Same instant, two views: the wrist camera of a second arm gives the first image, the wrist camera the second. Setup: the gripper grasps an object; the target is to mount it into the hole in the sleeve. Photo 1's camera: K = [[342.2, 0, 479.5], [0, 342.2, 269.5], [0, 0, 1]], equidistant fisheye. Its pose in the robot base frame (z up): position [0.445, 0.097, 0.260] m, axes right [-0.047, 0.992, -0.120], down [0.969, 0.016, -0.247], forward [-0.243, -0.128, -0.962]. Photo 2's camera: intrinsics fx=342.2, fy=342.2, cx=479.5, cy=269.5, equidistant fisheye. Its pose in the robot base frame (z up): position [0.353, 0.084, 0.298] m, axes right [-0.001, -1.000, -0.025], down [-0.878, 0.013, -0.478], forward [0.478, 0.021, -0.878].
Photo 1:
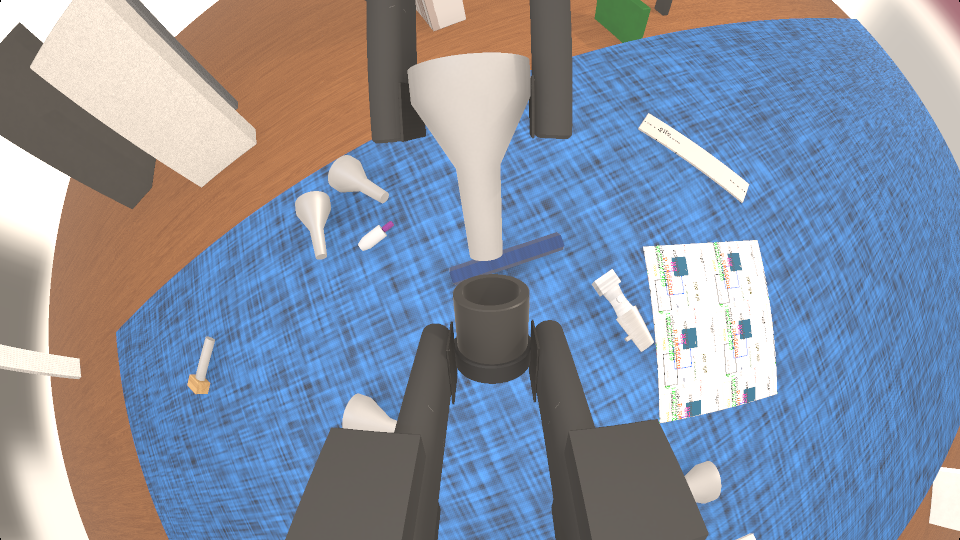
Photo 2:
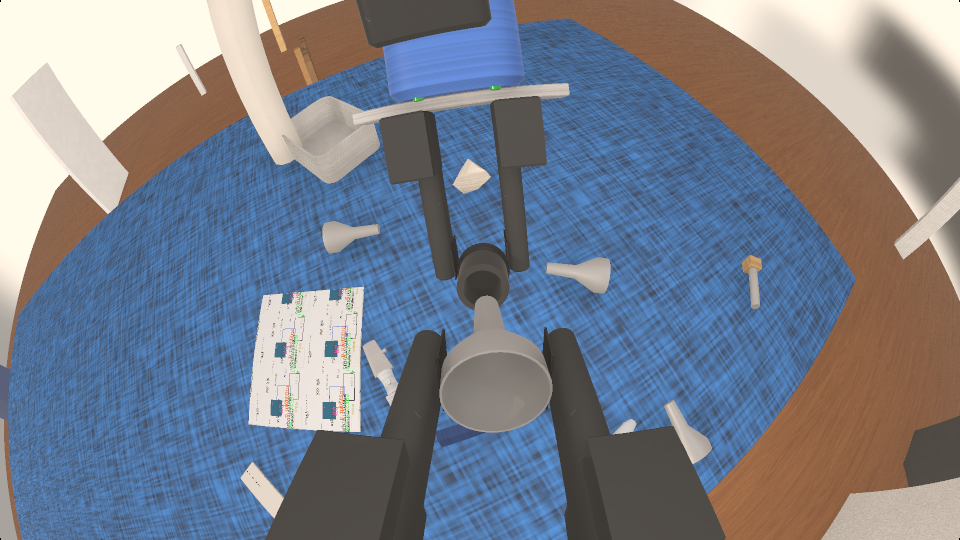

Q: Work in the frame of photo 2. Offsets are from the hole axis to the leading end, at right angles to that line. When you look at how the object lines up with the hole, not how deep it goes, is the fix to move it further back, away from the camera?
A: No
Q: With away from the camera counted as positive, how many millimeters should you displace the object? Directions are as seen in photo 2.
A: -3.3 mm
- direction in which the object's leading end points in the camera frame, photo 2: [-0.03, -0.37, 0.93]
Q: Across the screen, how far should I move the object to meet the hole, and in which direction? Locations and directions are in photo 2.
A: 1.7 mm to the left
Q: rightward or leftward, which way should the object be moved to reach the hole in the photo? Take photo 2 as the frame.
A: leftward
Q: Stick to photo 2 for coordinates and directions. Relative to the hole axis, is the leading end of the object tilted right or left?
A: left
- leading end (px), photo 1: (486, 254)
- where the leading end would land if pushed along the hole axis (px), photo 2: (486, 295)
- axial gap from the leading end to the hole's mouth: 11.6 mm
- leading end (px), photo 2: (486, 306)
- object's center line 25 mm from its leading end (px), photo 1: (479, 178)
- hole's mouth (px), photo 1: (491, 290)
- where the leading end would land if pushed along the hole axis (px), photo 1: (487, 285)
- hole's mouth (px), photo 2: (483, 289)
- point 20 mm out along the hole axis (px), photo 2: (482, 308)
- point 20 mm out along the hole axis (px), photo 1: (489, 233)
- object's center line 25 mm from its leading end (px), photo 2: (489, 335)
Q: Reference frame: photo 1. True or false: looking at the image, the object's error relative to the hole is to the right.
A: False
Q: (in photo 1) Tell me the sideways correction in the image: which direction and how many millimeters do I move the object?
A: Right, 1.3 mm
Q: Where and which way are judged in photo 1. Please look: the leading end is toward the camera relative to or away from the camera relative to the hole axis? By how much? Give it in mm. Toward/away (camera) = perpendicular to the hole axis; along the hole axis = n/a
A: 3.5 mm away
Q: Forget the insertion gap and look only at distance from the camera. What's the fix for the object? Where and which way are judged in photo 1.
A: Move it toward the camera.
